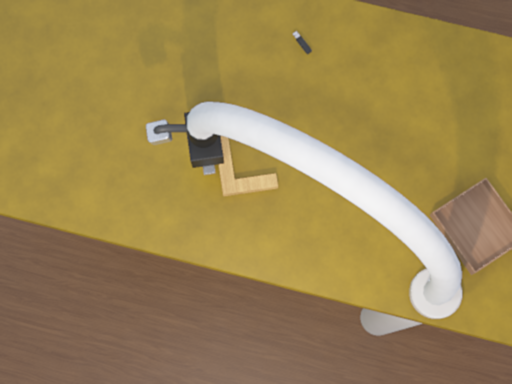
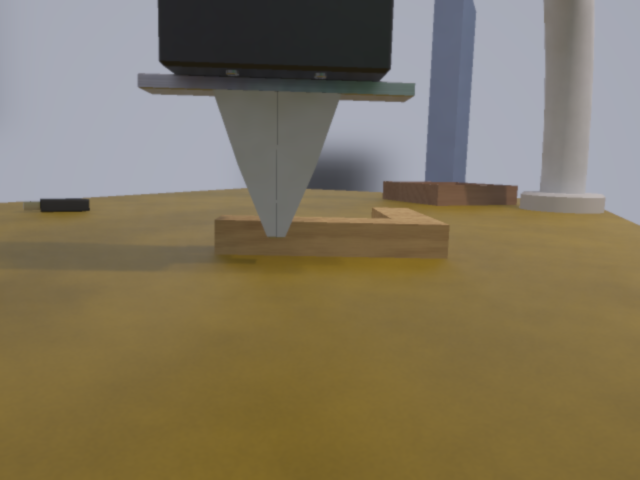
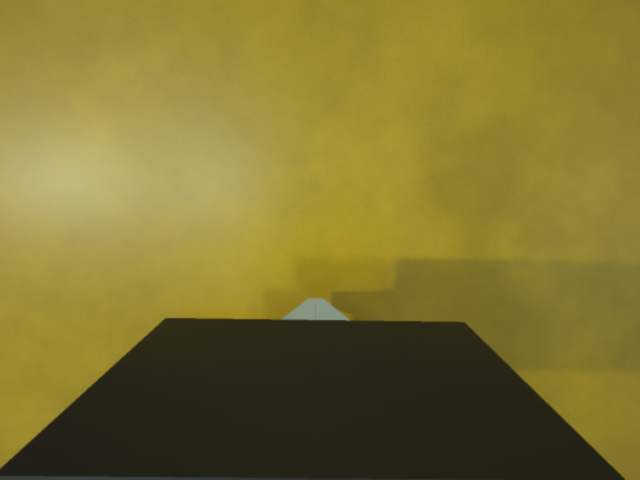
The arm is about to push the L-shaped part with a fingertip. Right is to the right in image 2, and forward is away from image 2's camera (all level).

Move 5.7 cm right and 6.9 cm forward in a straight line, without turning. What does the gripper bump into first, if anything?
The L-shaped part
